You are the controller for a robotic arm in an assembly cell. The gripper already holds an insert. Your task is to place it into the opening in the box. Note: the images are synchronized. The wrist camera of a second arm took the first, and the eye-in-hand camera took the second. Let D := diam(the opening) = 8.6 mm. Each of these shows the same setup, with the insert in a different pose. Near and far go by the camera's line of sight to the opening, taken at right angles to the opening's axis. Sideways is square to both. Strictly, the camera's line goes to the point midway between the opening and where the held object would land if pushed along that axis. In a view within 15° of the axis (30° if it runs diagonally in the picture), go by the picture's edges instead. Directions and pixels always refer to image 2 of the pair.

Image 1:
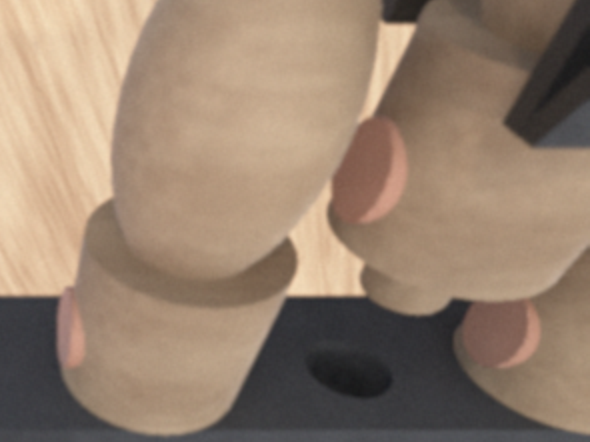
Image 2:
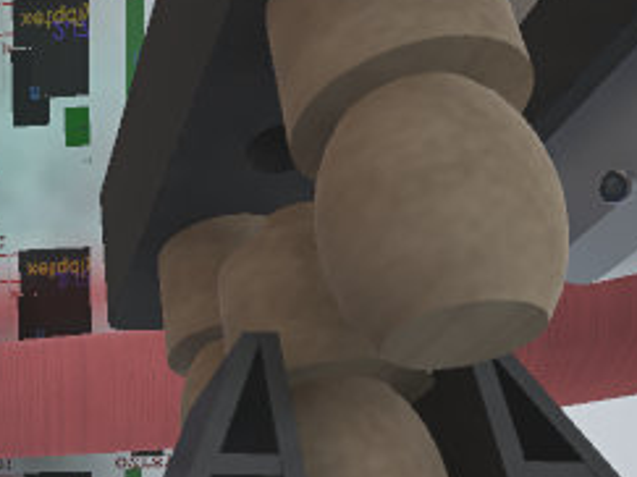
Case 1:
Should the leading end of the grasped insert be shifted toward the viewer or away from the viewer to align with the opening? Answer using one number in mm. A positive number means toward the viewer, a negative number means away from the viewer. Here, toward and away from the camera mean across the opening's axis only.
0
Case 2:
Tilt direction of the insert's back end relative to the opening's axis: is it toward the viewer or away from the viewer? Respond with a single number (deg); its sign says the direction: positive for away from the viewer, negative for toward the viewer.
0
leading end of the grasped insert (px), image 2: [297, 222]

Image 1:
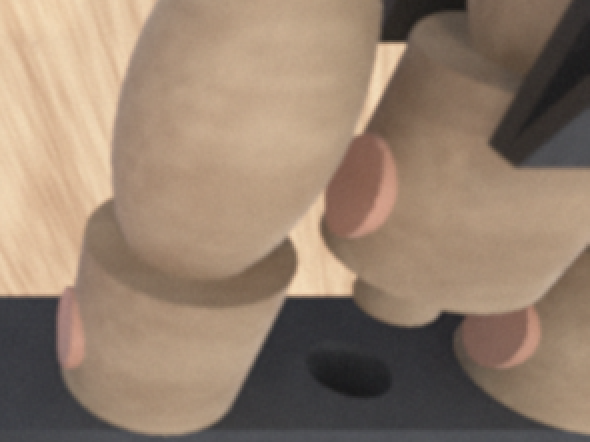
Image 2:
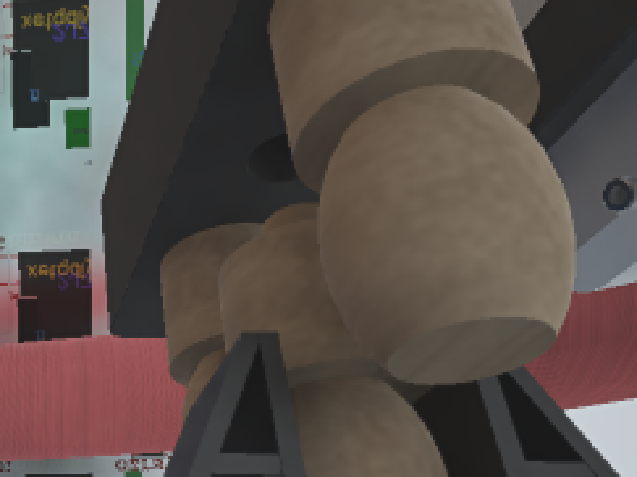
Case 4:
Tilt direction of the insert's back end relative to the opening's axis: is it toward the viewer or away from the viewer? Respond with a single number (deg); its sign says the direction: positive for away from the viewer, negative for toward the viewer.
0
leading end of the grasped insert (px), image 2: [298, 223]

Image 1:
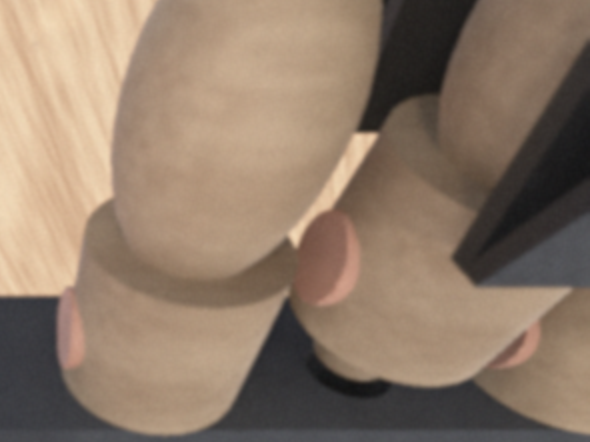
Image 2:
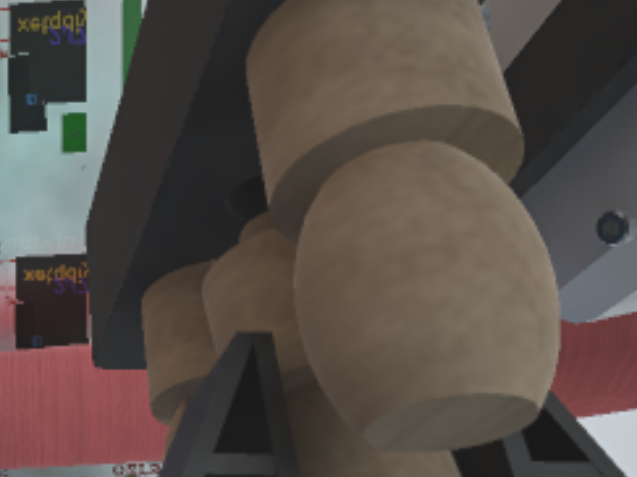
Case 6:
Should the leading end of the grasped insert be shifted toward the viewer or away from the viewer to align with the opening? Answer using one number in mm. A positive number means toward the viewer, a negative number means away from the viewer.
2
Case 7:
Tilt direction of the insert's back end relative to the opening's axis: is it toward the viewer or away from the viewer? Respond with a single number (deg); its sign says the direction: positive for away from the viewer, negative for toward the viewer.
-1
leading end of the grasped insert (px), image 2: [274, 229]

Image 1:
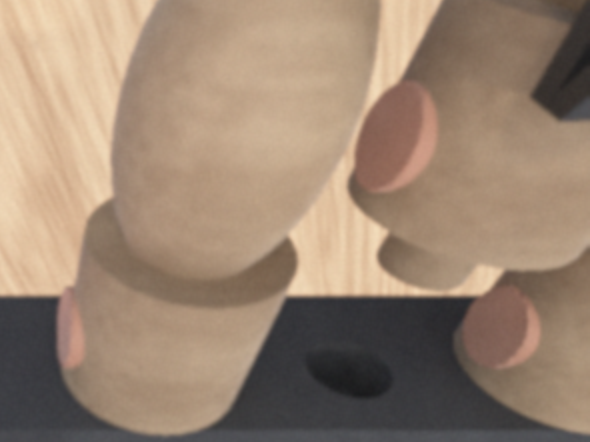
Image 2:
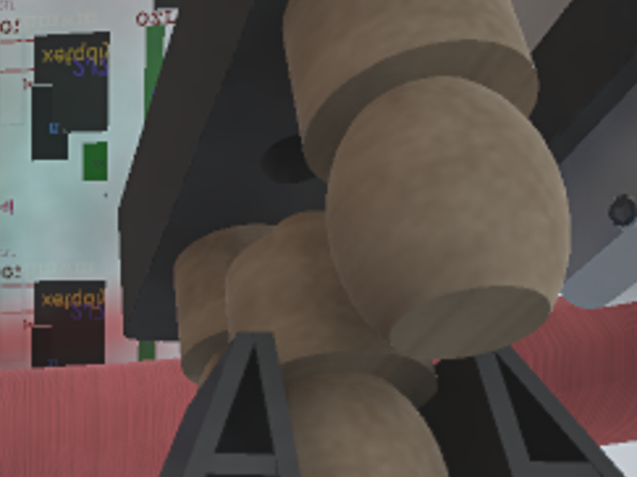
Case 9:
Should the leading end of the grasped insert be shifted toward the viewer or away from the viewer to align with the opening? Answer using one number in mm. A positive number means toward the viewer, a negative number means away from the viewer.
-2
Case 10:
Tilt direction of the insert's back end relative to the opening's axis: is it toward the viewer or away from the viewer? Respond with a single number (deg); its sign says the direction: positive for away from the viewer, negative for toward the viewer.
-3
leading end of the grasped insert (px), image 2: [307, 232]

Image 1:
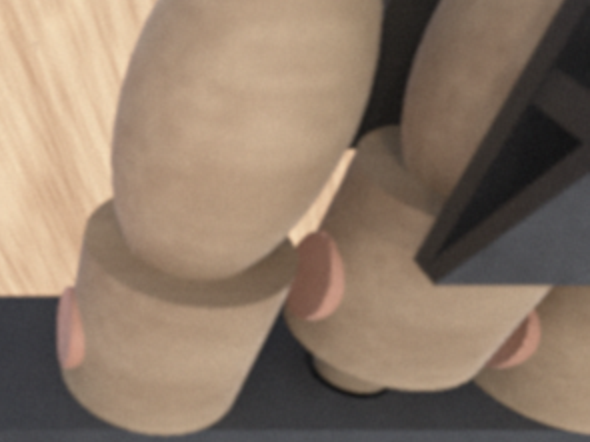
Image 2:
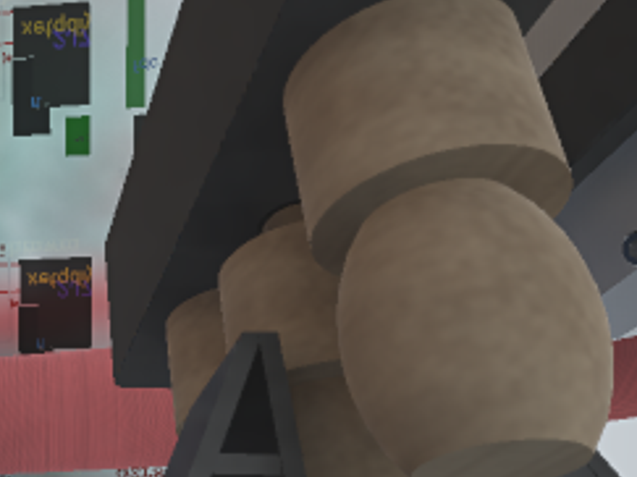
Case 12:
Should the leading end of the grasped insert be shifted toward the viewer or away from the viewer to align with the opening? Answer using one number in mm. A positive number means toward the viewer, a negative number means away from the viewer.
0
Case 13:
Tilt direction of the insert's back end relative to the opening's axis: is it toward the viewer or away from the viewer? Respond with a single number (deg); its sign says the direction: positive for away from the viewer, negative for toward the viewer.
0
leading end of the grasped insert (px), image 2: [299, 222]
